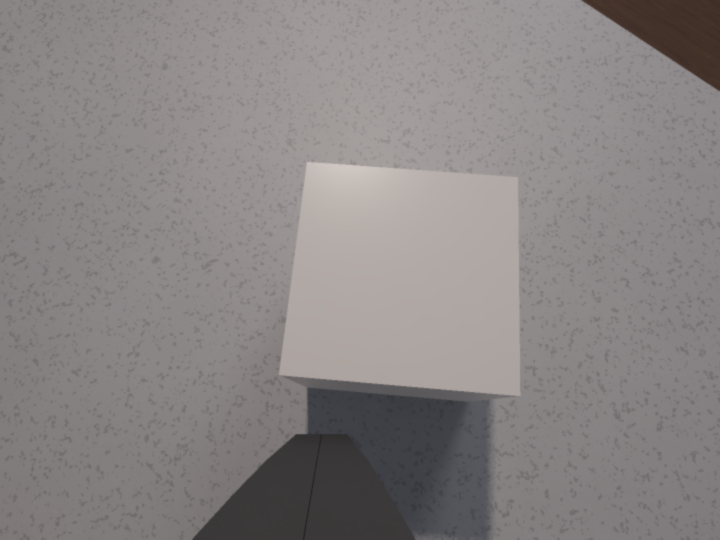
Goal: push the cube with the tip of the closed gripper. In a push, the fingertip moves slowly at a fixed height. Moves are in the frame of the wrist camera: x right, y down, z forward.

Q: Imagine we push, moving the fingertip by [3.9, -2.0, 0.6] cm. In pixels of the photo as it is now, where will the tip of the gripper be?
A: [481, 356]

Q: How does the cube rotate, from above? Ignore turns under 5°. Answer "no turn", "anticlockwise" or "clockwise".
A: anticlockwise

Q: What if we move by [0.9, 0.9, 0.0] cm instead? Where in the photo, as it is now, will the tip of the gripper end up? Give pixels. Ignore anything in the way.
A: [359, 483]

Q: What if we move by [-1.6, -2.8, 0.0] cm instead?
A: [256, 329]

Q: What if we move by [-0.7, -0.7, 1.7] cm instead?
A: [302, 397]

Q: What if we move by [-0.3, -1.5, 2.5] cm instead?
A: [320, 361]
